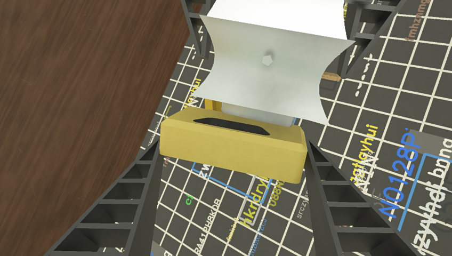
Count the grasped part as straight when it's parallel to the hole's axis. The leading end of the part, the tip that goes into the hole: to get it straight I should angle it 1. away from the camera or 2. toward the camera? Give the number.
2
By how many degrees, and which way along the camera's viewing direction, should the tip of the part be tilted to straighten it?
5° toward the camera
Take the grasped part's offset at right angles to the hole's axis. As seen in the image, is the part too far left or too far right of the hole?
Too far right
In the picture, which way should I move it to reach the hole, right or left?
left
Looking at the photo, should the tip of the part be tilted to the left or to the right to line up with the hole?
To the right.
